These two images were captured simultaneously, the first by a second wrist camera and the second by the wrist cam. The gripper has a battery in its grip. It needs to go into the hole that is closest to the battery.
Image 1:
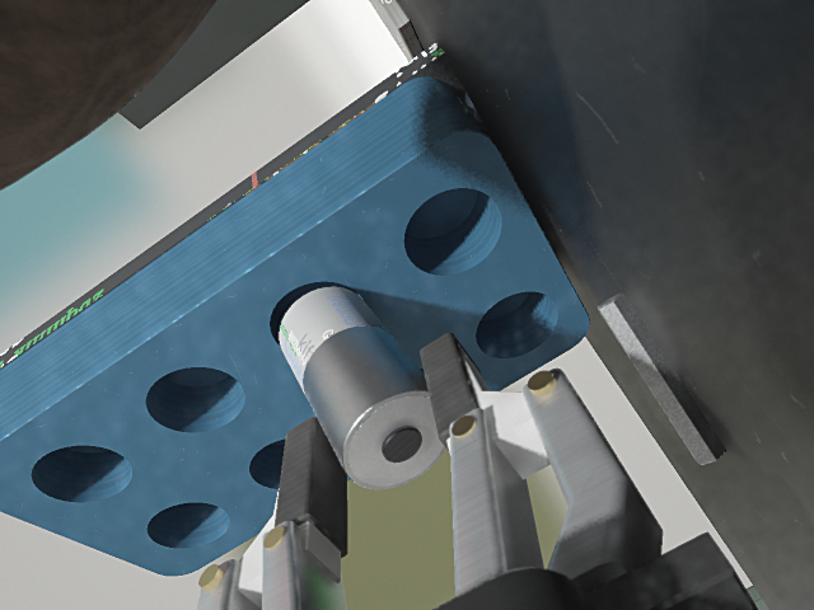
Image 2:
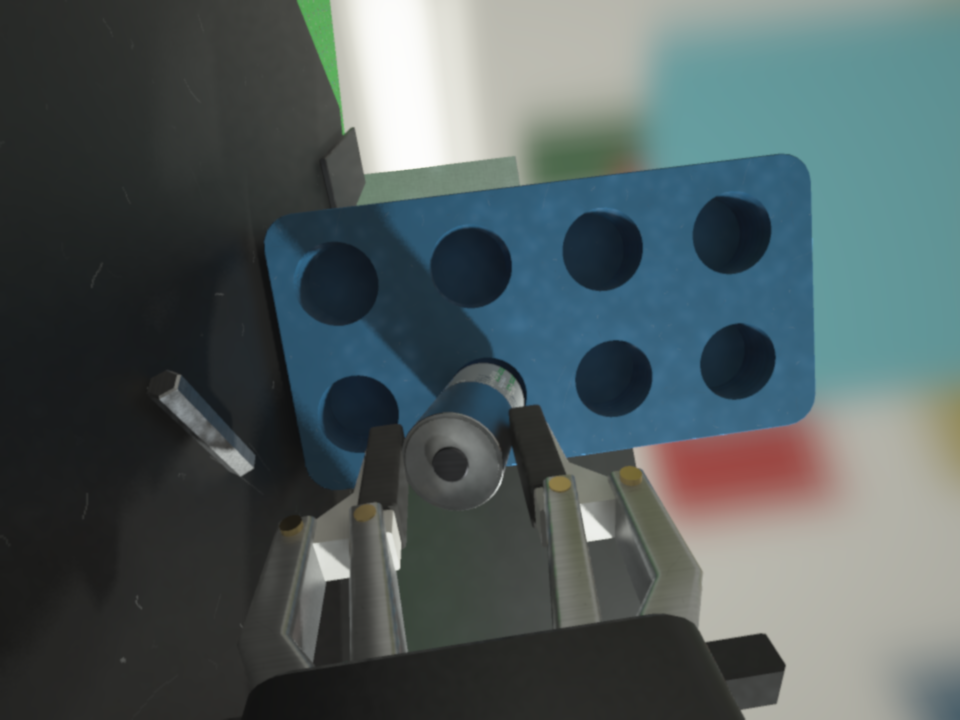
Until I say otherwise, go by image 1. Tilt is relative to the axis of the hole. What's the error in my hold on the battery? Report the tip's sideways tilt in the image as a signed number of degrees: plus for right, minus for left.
-12°

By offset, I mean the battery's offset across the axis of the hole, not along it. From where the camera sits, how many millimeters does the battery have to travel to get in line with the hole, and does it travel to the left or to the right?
1.1 mm, to the left

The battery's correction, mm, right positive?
-1.1 mm

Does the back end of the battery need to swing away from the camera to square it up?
Yes

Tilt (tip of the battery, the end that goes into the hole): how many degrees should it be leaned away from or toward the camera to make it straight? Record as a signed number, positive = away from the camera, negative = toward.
-8°
